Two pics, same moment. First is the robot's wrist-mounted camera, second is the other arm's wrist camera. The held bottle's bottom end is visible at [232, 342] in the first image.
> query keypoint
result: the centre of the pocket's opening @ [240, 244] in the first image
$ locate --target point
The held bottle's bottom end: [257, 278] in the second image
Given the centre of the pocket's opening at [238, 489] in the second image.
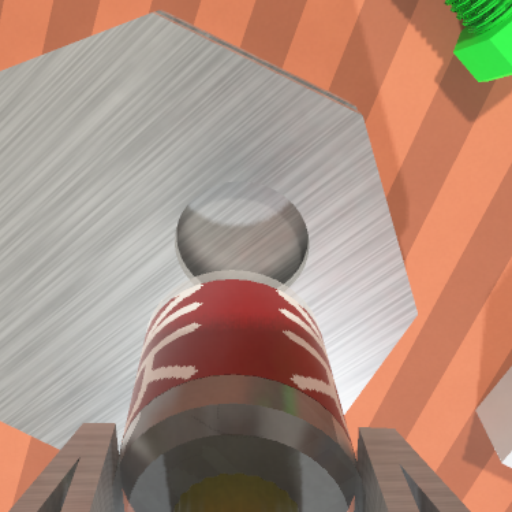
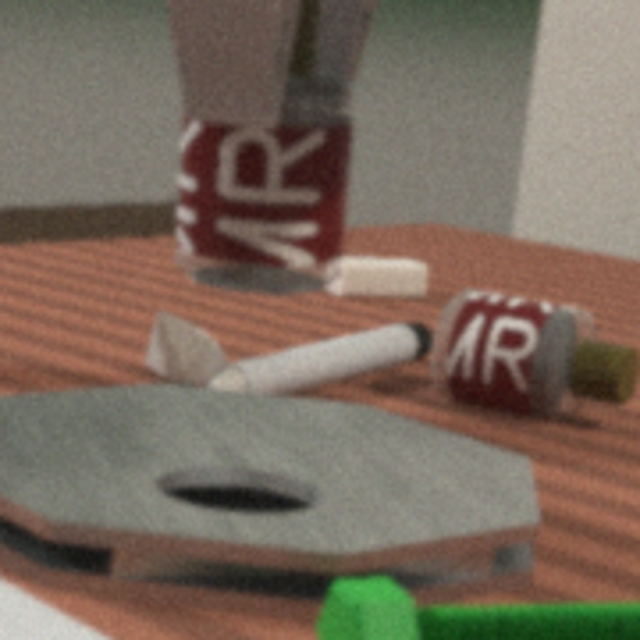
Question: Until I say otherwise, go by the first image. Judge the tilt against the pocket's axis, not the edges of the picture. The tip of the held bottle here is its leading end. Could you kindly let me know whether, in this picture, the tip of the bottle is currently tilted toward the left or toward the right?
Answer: The tip is tilted toward the left.

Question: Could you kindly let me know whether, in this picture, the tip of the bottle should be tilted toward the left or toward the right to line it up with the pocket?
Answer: The tip should be tilted toward the right.
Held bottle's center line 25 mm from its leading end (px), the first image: [235, 466]
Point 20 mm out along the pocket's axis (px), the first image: [237, 291]
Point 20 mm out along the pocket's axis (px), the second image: [249, 372]
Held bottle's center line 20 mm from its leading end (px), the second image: [266, 154]
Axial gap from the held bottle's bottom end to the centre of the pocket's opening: 35.5 mm
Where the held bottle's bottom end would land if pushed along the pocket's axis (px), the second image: [238, 489]
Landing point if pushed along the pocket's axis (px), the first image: [240, 245]
